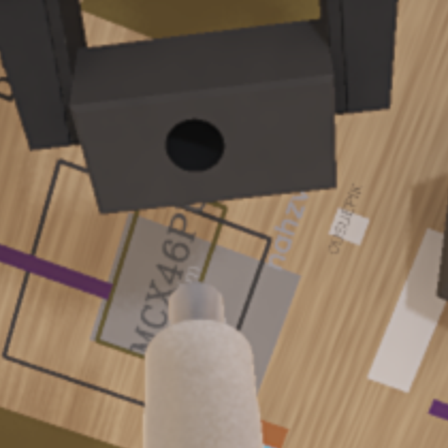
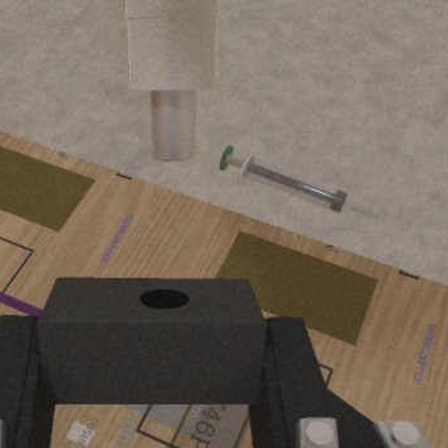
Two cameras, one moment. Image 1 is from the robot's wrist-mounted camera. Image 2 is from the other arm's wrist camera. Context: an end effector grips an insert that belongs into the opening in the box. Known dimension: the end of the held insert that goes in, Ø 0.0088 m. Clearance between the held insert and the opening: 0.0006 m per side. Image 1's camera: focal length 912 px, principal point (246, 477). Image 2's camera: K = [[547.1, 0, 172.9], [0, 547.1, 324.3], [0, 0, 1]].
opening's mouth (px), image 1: (195, 146)
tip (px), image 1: (195, 301)
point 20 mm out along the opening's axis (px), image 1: (195, 219)
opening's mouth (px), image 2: (164, 298)
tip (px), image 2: (173, 158)
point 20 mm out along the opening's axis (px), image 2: (165, 200)
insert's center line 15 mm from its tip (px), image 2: (173, 75)
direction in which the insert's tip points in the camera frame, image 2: [0.01, 0.90, 0.43]
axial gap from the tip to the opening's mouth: 25.6 mm
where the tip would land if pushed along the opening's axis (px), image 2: (170, 277)
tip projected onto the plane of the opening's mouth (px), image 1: (195, 204)
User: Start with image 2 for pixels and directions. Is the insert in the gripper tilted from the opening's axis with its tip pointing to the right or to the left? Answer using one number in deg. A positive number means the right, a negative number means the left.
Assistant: 2
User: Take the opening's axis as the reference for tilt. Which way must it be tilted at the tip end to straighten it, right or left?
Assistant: left
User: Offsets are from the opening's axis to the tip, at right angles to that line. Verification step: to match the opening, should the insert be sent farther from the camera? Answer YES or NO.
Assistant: NO
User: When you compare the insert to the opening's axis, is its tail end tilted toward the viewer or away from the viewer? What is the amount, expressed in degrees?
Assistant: 1° away
